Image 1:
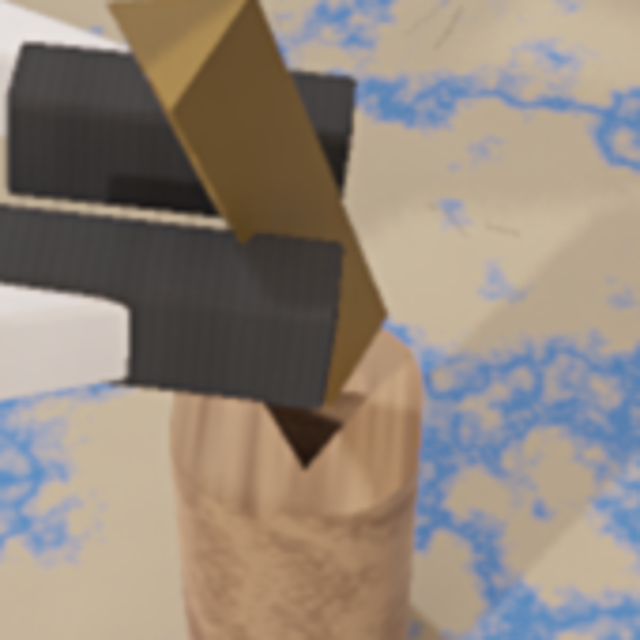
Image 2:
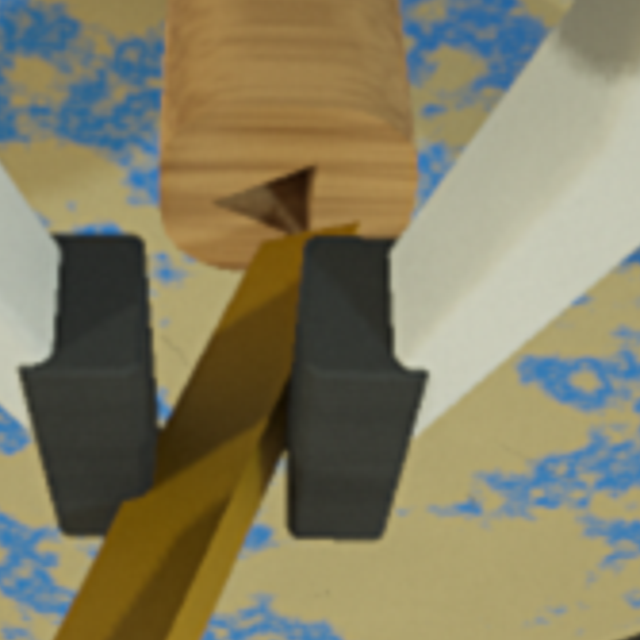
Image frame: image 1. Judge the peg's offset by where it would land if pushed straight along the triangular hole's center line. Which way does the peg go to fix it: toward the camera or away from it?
Toward the camera, 5 mm.
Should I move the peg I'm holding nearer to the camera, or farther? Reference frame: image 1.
I should move it nearer.
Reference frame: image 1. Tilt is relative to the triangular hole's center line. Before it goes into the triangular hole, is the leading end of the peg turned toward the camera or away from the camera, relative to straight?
away
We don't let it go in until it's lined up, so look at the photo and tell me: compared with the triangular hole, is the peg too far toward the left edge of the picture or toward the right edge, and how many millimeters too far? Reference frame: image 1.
Toward the right edge, 3 mm
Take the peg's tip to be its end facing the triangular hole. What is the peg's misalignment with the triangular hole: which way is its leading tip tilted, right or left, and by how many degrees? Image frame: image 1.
Right, 11.1 degrees
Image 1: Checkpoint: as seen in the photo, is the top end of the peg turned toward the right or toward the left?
left
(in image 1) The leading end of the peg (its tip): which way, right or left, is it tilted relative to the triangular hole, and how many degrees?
Right, 11.1°
